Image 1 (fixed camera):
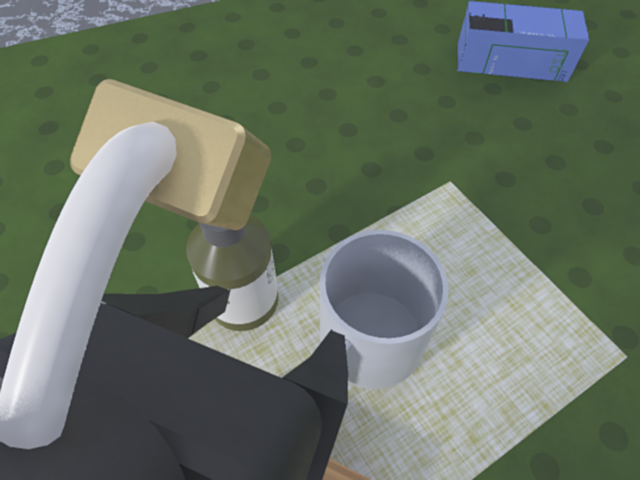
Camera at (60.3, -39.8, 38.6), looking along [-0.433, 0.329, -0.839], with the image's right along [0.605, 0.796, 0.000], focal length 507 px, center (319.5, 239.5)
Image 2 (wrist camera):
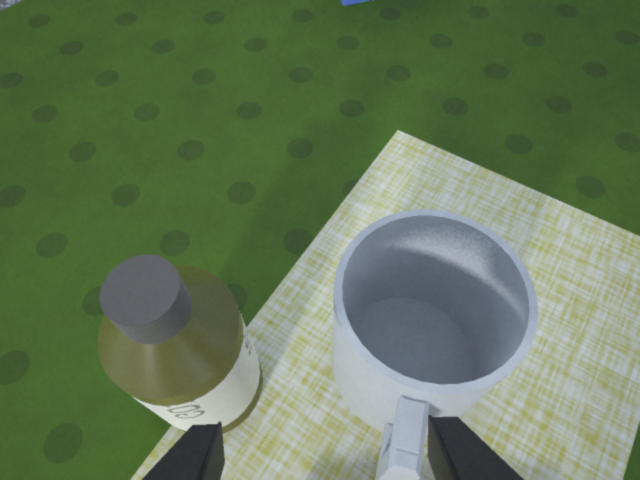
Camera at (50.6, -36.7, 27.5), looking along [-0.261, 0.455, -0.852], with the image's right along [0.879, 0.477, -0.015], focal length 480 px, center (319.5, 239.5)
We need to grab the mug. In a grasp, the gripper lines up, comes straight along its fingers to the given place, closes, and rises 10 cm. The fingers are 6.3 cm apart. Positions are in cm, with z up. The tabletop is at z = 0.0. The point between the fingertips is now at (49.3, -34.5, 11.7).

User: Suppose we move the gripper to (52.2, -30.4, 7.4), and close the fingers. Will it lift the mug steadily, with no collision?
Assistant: Yes
